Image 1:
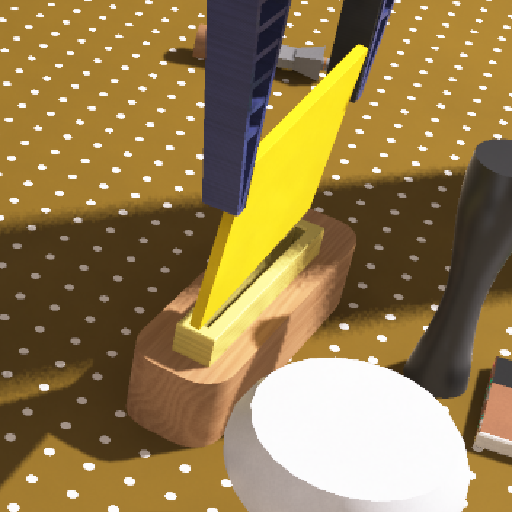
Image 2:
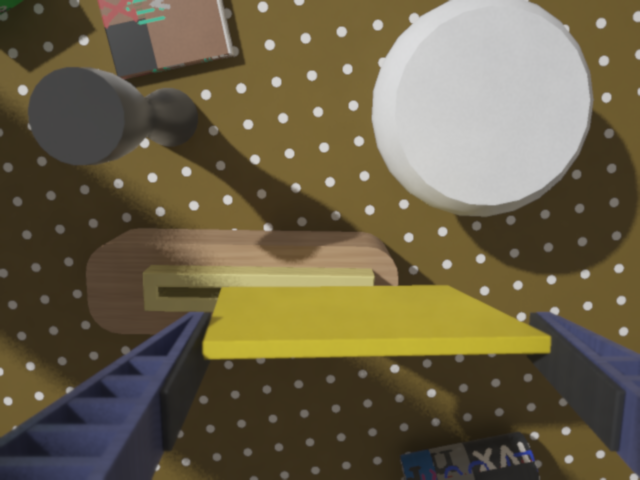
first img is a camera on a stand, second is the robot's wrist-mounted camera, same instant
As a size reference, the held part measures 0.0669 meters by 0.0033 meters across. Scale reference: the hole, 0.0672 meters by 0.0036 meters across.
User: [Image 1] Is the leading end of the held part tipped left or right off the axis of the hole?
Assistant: left
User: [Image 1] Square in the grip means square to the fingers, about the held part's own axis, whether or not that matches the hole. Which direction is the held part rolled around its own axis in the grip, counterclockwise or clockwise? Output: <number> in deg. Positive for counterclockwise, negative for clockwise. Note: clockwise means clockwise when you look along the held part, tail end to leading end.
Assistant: -1
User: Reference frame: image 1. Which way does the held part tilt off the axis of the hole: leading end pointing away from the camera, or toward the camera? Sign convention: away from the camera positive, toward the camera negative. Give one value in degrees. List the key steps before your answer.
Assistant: If it were straight, the held part would be seen about 55° from end-on
It's seen about 47° from end-on
Its tail end leans 55 - 47 = 8° toward the camera, so its leading end points away from the camera
Final answer: +8
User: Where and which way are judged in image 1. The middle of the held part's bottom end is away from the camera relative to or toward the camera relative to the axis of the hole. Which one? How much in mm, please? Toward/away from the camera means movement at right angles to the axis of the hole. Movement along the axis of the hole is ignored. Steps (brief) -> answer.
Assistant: Image 1: leading end at [251, 264], hole at [254, 273]
Image 2: leading end at [337, 291], hole at [258, 294]
Let g be the gap along the axis, d the offset away from image 1's camera, and s the offset to the right in image 1
s ≈ -1.4 mm
In image 1 it looks 2.3 mm out along the axis: 0.81 g + 0.58 d = 2.3
In image 2 it looks 21.7 mm across the axis (right is positive): -0.79 d - 0.61 s = 21.7
Solving: g = 21.7 mm, d = -26.4 mm
Final answer: toward, 26.4 mm
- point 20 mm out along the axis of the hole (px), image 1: [266, 222]
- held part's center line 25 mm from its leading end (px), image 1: [272, 203]
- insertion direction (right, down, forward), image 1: [-0.05, 0.76, 0.65]
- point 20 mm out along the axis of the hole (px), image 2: [252, 313]
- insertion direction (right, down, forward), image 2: [0.00, -0.20, 0.98]
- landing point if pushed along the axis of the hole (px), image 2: [334, 272]
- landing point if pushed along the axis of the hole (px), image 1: [239, 321]
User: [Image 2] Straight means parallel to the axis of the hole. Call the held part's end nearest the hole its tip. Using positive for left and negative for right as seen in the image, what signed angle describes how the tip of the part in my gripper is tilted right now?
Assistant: 5°
